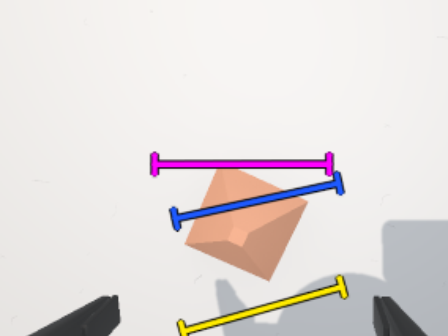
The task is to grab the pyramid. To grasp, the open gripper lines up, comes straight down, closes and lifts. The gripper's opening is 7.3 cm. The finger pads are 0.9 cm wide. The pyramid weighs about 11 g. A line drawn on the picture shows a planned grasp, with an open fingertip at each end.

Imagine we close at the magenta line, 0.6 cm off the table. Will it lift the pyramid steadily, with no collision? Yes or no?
No
